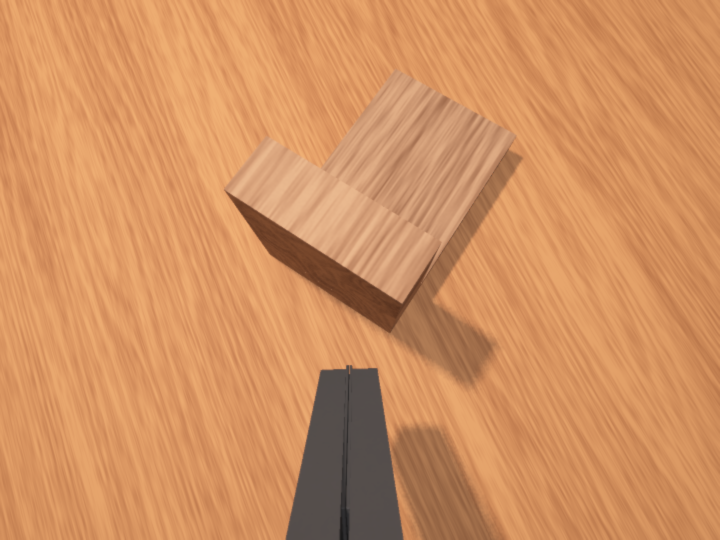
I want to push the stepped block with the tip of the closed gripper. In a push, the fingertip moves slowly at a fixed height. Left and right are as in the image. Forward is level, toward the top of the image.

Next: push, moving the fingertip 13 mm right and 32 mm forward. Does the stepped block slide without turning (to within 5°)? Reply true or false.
false

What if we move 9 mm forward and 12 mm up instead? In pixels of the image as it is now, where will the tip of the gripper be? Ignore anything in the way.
(348, 346)

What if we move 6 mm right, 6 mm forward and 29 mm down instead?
(372, 366)

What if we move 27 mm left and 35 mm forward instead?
(255, 258)

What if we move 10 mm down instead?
(351, 384)
